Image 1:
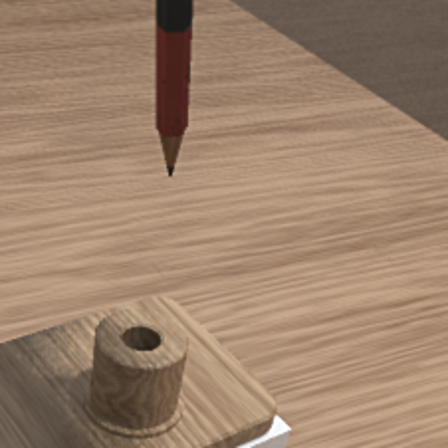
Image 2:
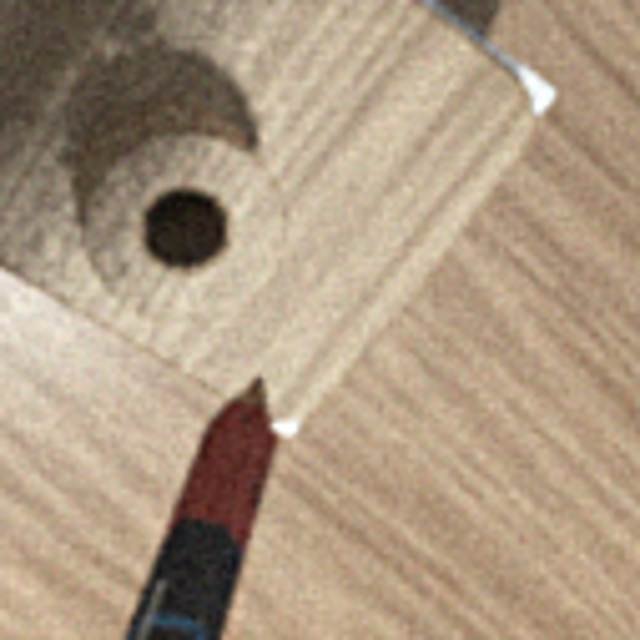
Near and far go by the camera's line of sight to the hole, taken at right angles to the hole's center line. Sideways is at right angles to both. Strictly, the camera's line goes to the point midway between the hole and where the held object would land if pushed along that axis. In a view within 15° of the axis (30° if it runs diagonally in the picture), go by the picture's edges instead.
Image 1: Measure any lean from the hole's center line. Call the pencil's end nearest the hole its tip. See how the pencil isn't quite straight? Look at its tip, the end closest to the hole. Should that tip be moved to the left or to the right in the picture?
Left
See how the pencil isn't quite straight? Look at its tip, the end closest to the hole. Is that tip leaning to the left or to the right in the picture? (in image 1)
Right
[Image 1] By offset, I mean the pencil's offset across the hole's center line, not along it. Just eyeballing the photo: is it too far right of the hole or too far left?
It's too far right.
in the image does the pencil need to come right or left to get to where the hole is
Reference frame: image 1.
left
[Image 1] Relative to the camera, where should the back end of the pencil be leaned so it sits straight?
Away from the camera
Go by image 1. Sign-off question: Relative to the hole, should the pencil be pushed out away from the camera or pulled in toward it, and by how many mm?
In toward the camera, 1.1 mm
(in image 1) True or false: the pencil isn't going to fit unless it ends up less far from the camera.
True
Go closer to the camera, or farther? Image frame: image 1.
Closer.
